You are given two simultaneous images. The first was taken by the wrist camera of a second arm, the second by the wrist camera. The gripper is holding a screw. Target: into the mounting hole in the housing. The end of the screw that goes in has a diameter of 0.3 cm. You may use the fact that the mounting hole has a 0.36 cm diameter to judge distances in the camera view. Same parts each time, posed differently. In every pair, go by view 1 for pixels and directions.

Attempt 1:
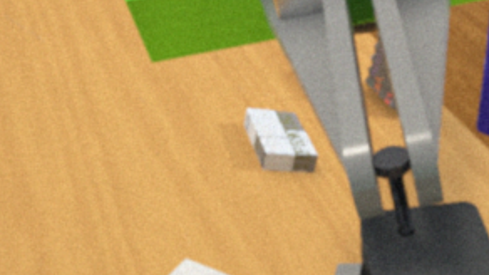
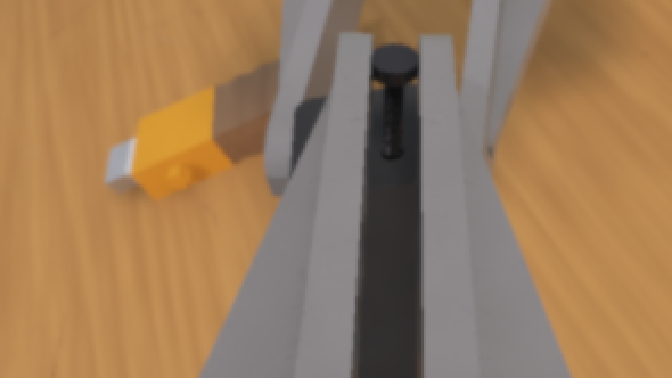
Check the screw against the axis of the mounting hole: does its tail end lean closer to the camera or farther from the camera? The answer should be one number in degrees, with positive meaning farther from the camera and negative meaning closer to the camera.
-1
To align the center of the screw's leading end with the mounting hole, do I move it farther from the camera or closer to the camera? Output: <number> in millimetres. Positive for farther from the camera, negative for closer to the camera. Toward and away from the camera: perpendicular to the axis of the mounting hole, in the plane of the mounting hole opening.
0.0
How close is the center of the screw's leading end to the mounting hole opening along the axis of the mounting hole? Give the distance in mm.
0.4 mm

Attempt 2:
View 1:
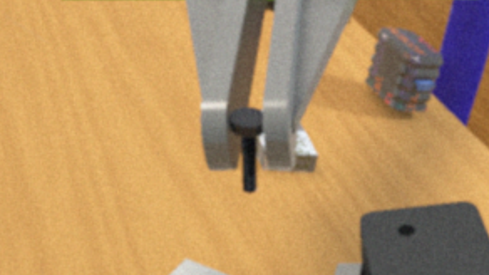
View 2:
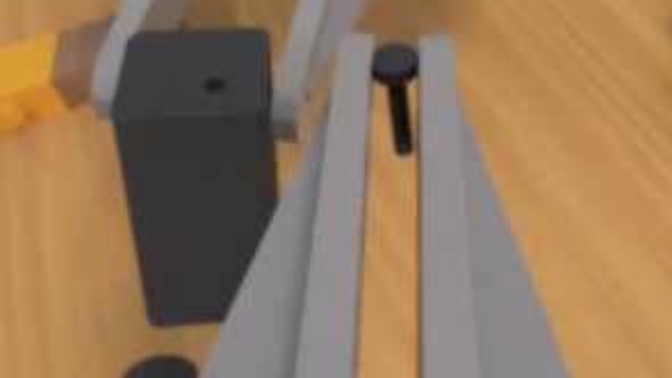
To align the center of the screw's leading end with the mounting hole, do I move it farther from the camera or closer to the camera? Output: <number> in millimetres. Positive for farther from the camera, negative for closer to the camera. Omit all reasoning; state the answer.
-16.4
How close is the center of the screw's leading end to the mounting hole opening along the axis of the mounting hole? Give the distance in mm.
0.3 mm

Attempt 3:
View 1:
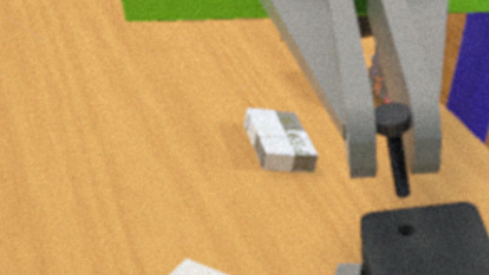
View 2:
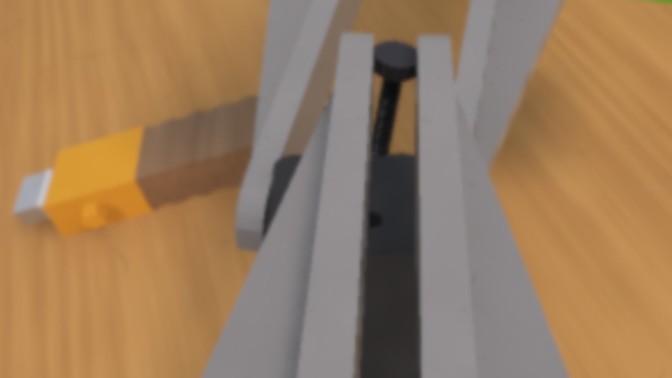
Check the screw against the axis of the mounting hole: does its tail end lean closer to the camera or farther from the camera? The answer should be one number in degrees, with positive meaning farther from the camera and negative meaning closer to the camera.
-1
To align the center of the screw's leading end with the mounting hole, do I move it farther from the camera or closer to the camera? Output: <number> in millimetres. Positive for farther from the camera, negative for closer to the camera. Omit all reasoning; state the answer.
2.5
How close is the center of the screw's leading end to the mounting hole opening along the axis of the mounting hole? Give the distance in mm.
11.0 mm

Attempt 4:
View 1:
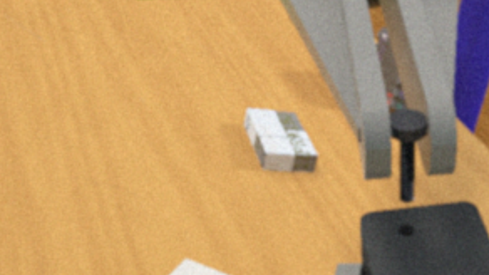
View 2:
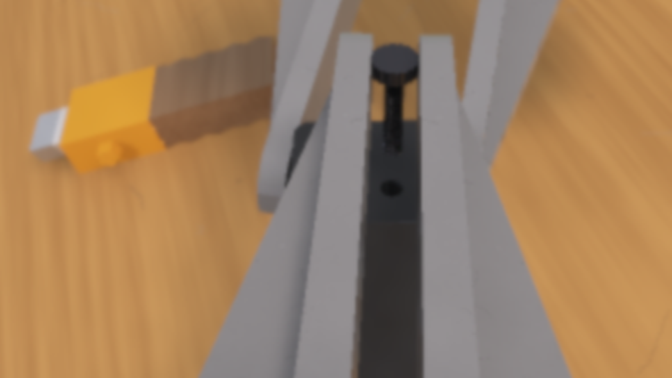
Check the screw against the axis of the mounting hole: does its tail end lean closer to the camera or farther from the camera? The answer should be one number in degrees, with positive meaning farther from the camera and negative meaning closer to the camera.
0
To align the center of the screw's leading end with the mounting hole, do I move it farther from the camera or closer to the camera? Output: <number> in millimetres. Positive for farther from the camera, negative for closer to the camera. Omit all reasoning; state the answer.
0.0
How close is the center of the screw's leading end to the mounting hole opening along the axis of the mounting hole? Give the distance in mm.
7.9 mm

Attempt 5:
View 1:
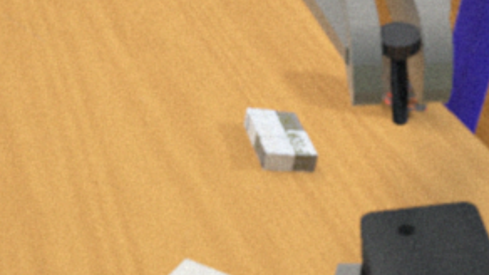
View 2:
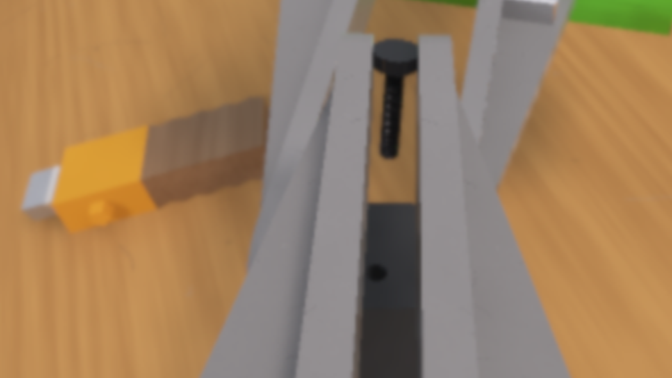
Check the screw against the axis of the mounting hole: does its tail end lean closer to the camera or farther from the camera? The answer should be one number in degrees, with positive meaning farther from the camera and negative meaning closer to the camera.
-7
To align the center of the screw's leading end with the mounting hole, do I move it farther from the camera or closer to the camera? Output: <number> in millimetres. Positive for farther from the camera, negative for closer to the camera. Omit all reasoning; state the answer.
-0.1
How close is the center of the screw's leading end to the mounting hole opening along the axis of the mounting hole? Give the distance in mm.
25.0 mm
